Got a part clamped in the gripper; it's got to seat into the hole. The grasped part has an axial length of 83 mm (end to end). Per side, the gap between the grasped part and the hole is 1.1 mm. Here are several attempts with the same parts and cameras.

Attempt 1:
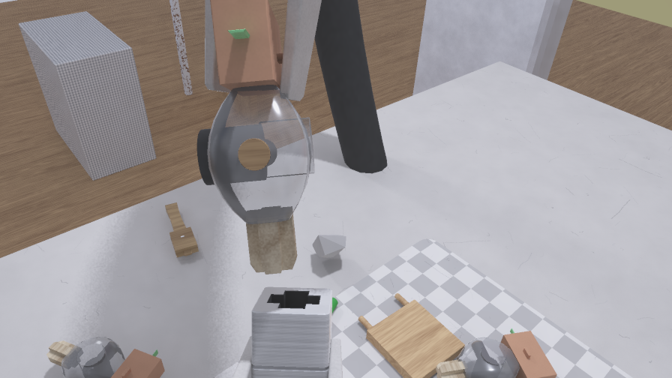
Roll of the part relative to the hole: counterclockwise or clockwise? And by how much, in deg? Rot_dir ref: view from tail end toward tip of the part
Counterclockwise, 2.8°
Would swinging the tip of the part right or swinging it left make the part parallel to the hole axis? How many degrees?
Left, 6.0°
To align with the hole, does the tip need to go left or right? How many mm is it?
Right, 6.6 mm
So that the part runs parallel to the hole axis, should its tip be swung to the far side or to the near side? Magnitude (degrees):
Far side, 2.1°
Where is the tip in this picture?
[275, 269]
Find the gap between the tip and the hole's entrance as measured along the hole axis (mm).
11.6 mm

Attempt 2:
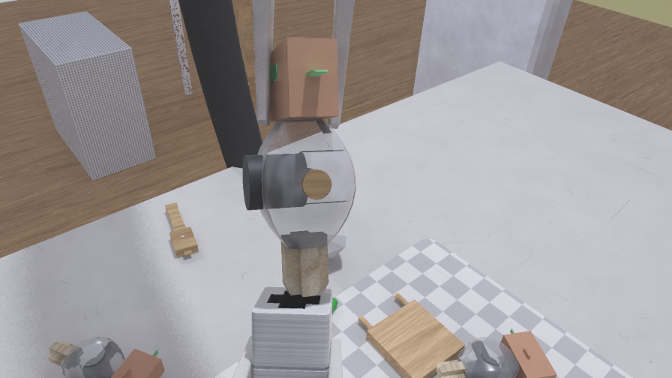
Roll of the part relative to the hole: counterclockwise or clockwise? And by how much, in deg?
Counterclockwise, 19.2°
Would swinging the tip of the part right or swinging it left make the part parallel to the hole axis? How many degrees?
Left, 2.6°
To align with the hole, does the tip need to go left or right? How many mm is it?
Left, 3.9 mm
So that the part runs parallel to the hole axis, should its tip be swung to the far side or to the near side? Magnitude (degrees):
Far side, 2.0°
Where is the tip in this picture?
[305, 291]
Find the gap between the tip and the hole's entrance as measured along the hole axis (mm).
1.8 mm

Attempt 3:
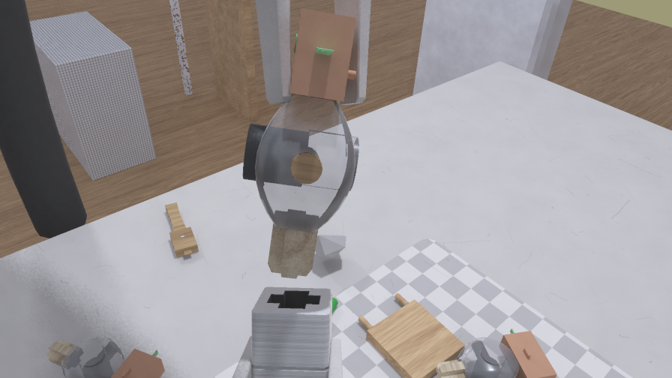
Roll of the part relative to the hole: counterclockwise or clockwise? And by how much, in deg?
Counterclockwise, 6.9°
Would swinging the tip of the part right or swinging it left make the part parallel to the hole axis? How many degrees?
Right, 7.4°
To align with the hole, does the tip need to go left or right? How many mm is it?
Right, 2.0 mm
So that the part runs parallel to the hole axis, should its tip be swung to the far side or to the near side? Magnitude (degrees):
Near side, 3.2°
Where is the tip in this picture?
[288, 271]
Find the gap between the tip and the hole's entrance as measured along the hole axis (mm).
9.5 mm

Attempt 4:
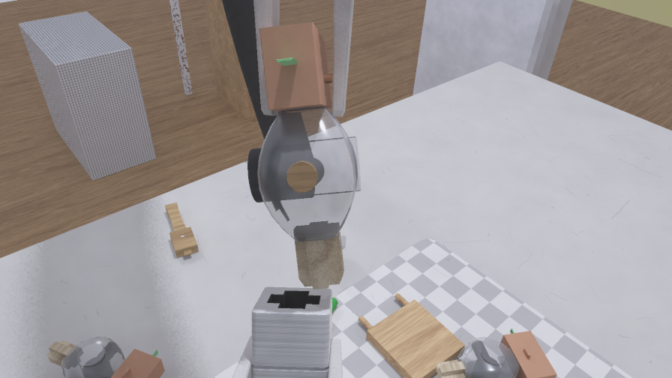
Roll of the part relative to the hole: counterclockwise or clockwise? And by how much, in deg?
Clockwise, 2.7°
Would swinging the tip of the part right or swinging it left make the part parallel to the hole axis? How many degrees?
Left, 6.8°
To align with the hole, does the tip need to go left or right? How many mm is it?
Left, 9.7 mm
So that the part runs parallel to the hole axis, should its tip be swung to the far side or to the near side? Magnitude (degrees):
Far side, 0.5°
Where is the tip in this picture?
[322, 283]
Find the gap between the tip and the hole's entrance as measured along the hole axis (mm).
5.6 mm
